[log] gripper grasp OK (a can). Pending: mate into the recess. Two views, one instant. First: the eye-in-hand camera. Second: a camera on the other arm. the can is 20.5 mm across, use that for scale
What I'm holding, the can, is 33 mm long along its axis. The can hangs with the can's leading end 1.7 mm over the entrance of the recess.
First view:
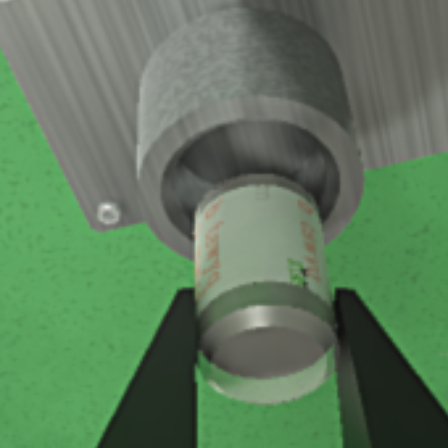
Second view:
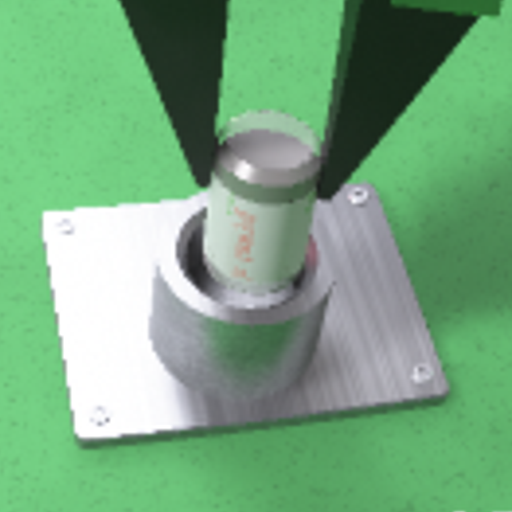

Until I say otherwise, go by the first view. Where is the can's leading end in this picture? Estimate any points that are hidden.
(256, 215)

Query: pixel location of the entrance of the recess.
(250, 190)

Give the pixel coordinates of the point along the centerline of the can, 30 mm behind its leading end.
(267, 349)

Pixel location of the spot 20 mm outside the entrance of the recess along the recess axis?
(258, 277)

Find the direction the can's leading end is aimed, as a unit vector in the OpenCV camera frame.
[0.00, -0.67, 0.74]

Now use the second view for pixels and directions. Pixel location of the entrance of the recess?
(247, 252)

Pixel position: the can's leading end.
(252, 262)

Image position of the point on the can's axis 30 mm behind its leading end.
(268, 153)

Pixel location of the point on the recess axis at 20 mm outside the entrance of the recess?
(259, 185)

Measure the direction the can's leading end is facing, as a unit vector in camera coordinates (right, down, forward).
[0.05, 0.75, 0.66]

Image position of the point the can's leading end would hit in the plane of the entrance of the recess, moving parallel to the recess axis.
(251, 268)

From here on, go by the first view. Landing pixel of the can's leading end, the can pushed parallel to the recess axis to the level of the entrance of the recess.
(255, 208)

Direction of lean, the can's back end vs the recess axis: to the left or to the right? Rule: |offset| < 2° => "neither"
neither

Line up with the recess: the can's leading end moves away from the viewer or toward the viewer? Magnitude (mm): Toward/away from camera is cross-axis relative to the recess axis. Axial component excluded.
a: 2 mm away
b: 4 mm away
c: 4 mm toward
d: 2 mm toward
c

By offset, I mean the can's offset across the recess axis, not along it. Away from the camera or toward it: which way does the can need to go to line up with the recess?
toward

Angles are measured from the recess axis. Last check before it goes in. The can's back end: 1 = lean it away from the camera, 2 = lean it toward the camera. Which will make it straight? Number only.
1

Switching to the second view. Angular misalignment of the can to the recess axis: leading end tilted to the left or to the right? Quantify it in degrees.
right, 1°
